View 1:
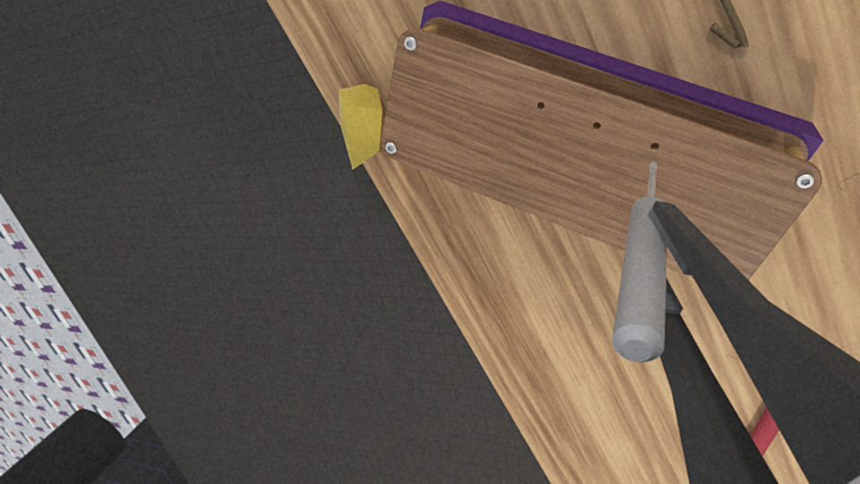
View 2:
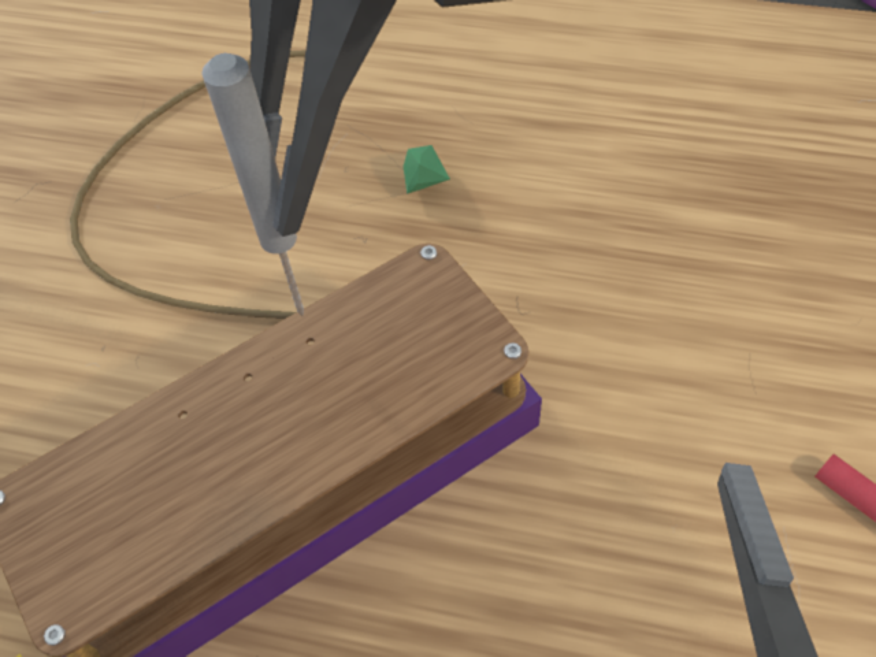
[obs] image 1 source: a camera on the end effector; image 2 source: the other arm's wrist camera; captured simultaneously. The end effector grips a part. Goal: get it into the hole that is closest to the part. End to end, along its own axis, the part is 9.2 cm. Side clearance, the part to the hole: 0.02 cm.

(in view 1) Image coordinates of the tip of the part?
[653, 161]

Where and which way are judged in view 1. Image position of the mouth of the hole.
[654, 146]

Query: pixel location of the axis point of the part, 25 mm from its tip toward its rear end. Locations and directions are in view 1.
[650, 195]

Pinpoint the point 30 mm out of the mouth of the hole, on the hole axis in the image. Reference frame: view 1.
[651, 183]

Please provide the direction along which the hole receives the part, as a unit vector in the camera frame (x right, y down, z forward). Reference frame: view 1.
[0.37, -0.50, 0.78]

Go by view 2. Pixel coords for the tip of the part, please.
[302, 316]

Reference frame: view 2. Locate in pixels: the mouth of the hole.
[310, 341]

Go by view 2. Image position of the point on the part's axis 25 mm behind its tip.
[285, 263]

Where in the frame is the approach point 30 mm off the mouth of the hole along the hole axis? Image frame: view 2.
[291, 282]

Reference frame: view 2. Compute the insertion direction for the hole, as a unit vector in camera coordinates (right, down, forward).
[0.05, 0.53, 0.84]

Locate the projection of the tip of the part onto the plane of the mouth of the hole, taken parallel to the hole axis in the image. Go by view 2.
[310, 341]

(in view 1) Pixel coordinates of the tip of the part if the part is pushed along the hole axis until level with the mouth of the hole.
[654, 146]

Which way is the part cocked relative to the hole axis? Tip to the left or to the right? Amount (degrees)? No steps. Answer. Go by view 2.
0.0°
